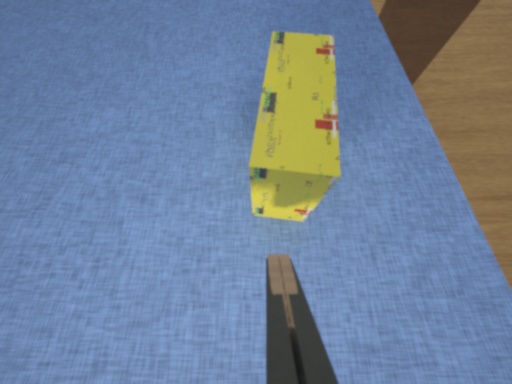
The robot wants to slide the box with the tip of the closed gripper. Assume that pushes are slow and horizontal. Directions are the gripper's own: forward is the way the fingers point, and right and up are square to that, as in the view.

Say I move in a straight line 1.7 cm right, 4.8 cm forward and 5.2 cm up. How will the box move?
It slides along with almost no turn.

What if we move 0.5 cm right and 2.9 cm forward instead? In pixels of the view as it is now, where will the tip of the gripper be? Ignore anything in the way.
(280, 236)

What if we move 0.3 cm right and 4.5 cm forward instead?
(275, 224)

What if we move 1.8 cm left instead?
(241, 267)

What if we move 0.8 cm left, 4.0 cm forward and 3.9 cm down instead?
(260, 273)

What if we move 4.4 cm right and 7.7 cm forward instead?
(318, 206)

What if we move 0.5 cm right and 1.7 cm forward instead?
(282, 247)

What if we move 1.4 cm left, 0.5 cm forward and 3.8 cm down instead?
(250, 316)
